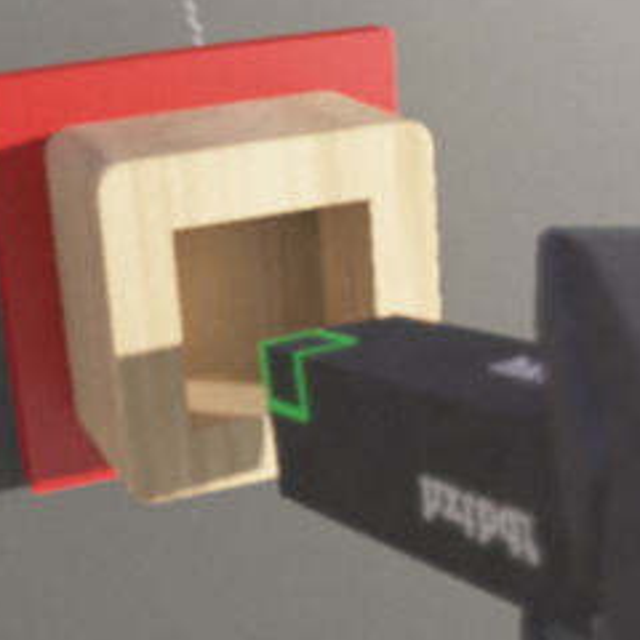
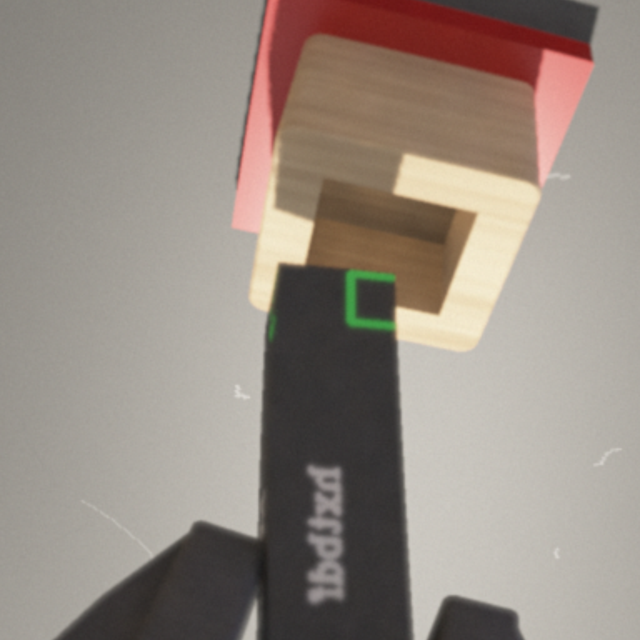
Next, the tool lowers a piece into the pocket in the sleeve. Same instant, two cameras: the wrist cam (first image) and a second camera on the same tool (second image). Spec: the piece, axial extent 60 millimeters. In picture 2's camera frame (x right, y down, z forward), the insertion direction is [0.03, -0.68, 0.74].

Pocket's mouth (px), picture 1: [281, 314]
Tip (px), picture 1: [337, 402]
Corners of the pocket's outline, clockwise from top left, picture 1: [170, 229], [371, 196], [382, 392], [190, 431]
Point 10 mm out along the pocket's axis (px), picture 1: [319, 343]
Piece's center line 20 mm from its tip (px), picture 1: [452, 440]
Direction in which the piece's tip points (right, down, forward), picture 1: [-0.51, -0.15, 0.85]
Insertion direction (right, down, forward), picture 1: [-0.41, -0.30, 0.86]
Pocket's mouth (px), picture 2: [384, 251]
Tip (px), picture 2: [327, 300]
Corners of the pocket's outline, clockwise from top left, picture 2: [323, 177], [479, 212], [439, 316], [299, 286]
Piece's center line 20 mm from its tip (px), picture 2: [327, 442]
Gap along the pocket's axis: 9 mm
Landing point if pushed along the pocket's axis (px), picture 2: [336, 249]
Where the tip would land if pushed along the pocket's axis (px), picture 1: [301, 372]
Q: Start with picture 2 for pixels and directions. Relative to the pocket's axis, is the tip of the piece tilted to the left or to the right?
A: Left
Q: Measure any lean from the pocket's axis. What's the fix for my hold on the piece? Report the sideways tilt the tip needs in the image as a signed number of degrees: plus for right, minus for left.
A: 8°
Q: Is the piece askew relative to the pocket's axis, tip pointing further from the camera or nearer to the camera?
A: Nearer
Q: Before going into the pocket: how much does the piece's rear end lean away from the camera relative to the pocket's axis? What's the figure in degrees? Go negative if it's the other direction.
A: 7
